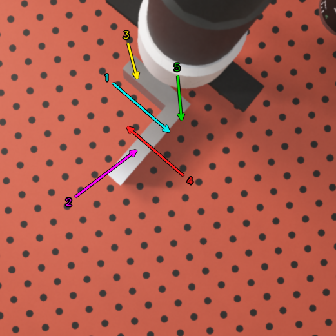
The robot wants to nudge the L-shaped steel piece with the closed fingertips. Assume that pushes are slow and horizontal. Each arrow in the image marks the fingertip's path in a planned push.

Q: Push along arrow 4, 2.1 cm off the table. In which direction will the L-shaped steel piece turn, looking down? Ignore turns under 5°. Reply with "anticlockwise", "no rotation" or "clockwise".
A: clockwise
